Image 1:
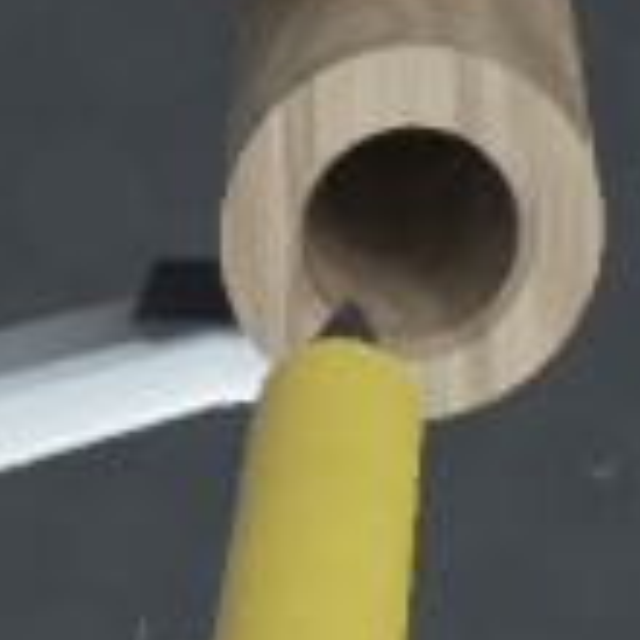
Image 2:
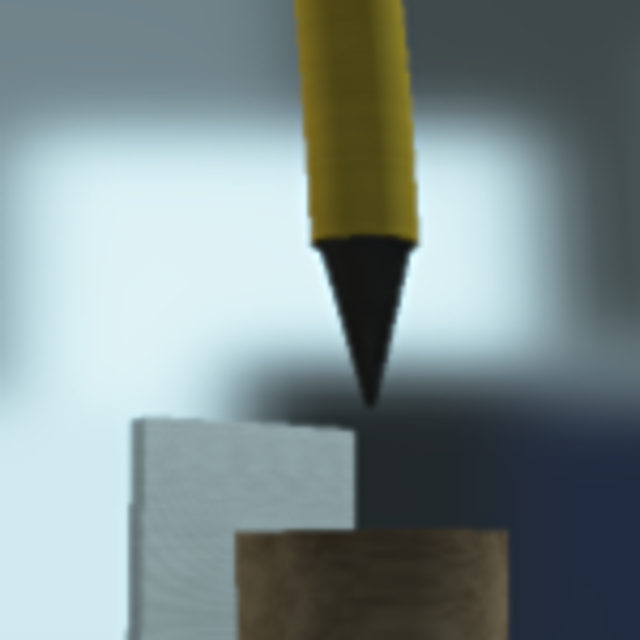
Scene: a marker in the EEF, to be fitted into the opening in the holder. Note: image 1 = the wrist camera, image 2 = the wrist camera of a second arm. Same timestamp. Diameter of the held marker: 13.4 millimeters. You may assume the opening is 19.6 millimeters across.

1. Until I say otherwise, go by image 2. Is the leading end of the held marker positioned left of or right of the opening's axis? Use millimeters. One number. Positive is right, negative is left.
0.2

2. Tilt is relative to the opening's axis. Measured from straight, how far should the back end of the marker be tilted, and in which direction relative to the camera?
3°, away from the camera

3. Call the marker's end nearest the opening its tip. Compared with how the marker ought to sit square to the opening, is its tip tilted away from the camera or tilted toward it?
Away from the camera

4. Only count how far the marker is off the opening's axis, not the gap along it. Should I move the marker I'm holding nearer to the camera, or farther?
I should move it farther.
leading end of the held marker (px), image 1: (351, 307)
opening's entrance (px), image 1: (410, 242)
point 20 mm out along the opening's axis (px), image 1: (412, 344)
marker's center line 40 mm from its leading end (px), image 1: (320, 551)
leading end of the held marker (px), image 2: (370, 407)
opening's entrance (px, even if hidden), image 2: (371, 531)
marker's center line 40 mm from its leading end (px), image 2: (355, 86)
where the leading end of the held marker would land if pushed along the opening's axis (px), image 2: (373, 530)
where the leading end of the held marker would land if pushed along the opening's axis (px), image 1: (352, 234)

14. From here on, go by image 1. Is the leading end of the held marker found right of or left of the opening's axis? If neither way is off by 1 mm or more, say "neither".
left

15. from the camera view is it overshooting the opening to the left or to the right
to the left
